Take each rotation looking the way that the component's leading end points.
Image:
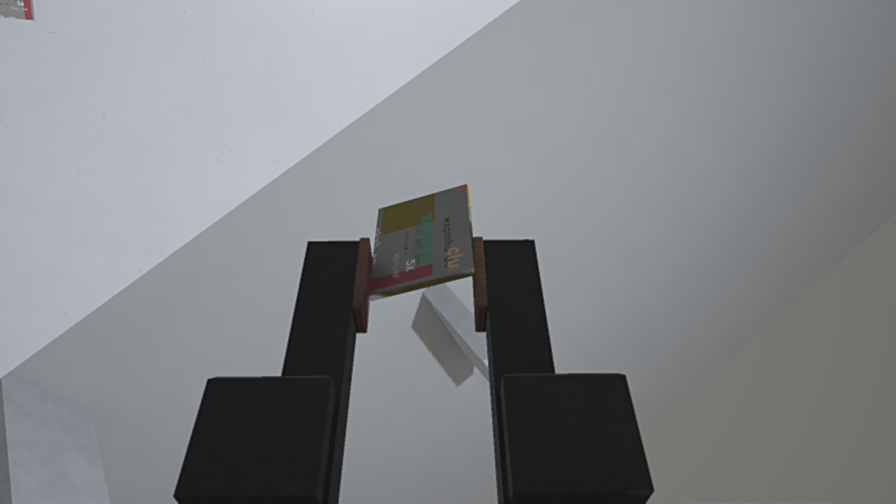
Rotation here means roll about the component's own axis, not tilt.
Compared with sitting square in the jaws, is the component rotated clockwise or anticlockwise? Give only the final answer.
Anticlockwise
